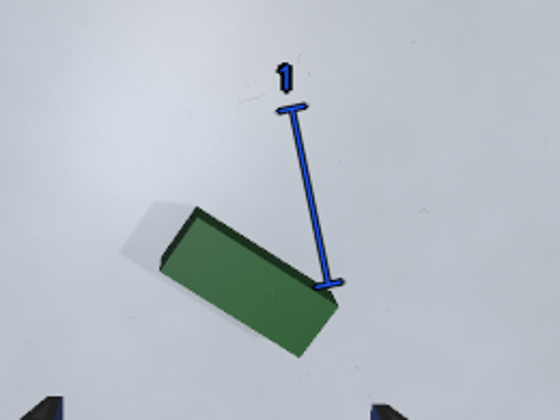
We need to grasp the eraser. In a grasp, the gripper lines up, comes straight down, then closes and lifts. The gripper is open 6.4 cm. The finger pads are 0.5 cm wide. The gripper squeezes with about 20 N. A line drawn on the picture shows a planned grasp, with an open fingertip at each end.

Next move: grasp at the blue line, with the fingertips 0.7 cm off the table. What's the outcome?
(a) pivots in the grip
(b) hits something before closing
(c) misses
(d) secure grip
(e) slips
b
